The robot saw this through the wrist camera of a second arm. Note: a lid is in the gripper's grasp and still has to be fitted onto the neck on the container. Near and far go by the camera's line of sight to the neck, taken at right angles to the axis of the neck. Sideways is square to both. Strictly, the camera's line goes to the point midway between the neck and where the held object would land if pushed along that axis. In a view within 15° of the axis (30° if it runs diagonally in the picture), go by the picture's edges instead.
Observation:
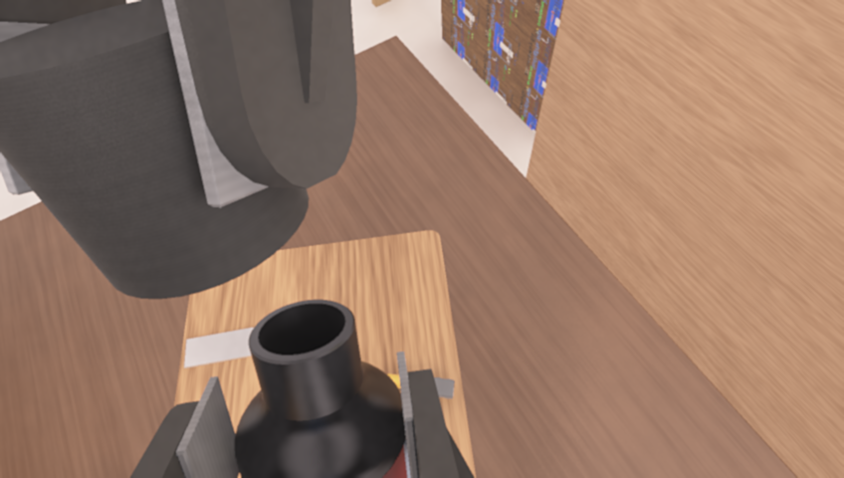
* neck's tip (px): (302, 327)
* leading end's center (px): (212, 226)
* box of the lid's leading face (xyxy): [108, 172, 309, 300]
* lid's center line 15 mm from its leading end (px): (149, 117)
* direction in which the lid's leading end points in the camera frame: [0.16, 0.76, 0.63]
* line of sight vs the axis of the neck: 56°
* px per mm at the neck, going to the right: 5.9
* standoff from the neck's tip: 26 mm
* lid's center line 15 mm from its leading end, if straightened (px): (178, 105)
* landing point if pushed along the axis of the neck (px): (256, 382)
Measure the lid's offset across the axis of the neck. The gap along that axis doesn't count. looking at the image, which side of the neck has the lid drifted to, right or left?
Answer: left
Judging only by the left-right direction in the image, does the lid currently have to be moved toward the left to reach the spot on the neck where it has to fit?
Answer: No
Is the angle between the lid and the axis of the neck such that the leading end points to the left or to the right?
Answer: right
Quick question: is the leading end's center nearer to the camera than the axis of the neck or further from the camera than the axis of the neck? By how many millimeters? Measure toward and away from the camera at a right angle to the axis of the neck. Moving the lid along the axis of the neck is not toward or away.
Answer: 11 mm nearer
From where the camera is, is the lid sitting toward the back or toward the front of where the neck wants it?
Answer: front
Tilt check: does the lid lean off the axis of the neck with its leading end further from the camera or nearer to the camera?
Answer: further
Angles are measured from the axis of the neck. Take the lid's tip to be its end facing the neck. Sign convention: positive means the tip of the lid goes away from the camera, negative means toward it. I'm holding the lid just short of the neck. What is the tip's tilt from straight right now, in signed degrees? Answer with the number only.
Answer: 11
